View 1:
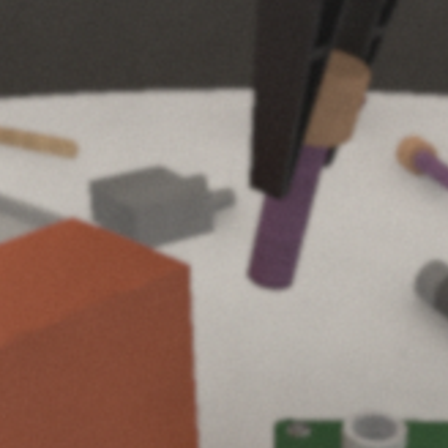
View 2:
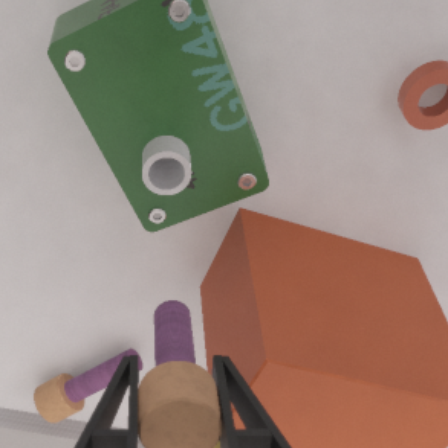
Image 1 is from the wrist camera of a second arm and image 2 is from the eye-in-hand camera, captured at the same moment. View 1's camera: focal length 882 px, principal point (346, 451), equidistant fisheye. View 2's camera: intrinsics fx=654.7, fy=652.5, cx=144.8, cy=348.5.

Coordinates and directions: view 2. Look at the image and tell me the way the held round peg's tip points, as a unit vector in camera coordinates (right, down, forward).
[0.00, -0.55, 0.83]

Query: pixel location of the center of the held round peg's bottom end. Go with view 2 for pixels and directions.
(172, 316)

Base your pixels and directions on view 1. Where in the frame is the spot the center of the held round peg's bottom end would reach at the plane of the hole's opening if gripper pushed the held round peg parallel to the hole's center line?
(269, 403)

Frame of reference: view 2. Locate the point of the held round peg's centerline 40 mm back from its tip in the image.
(179, 418)

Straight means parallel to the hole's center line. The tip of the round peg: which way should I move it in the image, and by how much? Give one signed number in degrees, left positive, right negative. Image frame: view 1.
-11.4°

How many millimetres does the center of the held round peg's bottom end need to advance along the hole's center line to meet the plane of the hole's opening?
28.7 mm

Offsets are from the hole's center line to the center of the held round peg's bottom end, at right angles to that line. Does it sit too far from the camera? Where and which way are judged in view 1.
Yes.

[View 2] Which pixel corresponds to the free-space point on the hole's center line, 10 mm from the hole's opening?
(167, 195)

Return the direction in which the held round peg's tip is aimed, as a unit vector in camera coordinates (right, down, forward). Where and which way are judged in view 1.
[-0.24, 0.73, 0.64]

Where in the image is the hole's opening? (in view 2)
(166, 174)

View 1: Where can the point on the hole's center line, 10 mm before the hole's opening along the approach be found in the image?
(378, 385)

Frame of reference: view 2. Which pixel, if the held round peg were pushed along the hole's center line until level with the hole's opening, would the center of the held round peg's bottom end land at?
(169, 246)

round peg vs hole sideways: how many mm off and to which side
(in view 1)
21.7 mm, left

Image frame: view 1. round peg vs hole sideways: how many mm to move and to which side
21.7 mm, right

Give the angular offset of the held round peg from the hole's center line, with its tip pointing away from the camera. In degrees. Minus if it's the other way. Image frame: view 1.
+4.7

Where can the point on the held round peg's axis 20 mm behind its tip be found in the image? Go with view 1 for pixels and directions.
(292, 184)

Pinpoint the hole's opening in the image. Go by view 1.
(375, 427)

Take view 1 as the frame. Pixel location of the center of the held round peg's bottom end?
(269, 277)
